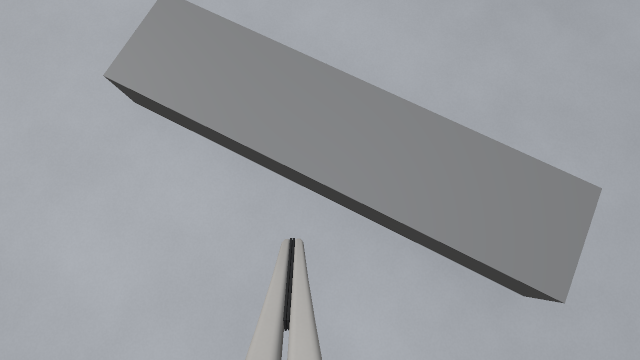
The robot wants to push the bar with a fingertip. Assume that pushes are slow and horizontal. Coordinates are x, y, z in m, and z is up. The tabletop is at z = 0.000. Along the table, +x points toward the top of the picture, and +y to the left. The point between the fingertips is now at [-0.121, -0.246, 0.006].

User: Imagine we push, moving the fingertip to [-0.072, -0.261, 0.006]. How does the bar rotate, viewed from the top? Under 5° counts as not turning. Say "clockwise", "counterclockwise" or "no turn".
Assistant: clockwise
